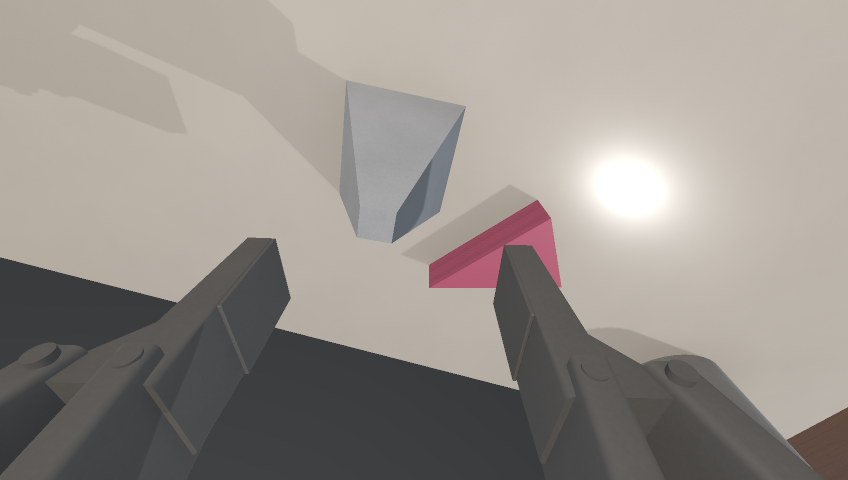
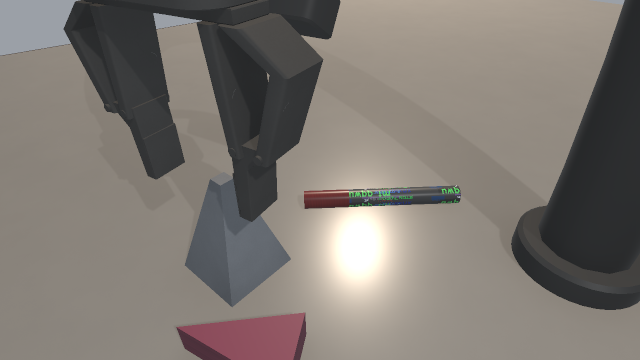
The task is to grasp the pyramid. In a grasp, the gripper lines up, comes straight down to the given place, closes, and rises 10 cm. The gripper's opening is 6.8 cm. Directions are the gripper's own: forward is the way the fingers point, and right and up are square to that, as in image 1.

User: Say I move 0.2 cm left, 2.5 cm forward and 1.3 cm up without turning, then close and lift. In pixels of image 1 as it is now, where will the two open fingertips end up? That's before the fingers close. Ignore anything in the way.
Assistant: (297, 199) and (484, 205)

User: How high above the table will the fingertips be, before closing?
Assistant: 5.9 cm

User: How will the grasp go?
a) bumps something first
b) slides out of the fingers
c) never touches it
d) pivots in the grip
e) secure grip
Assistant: e

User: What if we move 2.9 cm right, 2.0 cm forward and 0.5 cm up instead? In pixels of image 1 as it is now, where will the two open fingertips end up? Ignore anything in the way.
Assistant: (383, 228) and (569, 233)

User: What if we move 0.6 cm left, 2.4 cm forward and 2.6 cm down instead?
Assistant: (303, 285) and (463, 289)

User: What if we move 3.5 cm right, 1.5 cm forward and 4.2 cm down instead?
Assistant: (398, 330) and (557, 335)

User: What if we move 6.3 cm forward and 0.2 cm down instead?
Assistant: (335, 196) and (473, 200)

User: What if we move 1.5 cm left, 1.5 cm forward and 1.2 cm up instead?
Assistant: (248, 214) and (449, 220)

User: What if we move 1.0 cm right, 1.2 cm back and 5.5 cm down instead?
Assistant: (328, 408) and (509, 413)

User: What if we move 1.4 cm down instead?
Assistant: (292, 303) and (491, 308)
